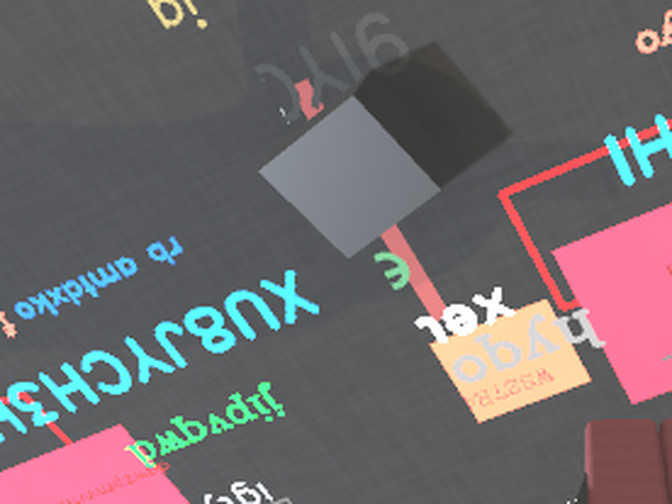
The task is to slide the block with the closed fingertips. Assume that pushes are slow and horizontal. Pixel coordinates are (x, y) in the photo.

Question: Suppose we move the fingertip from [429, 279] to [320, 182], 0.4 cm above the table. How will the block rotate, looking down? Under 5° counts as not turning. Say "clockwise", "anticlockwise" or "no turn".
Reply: clockwise
